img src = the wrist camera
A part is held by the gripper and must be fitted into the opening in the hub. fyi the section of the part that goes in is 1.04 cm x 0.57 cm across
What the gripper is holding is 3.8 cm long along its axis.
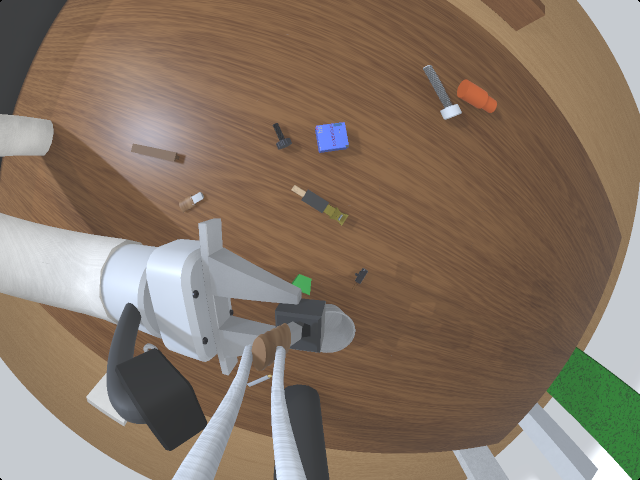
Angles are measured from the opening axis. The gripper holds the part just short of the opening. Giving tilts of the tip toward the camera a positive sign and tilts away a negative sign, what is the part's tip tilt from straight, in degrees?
-14°
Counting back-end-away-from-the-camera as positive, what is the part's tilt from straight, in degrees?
-14 degrees
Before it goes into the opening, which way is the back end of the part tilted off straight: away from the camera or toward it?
The back end is tilted 14° toward the camera.
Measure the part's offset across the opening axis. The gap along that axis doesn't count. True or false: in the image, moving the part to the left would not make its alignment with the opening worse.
False
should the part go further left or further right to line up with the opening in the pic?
further right
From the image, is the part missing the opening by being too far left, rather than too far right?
Yes
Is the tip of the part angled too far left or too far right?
Too far right
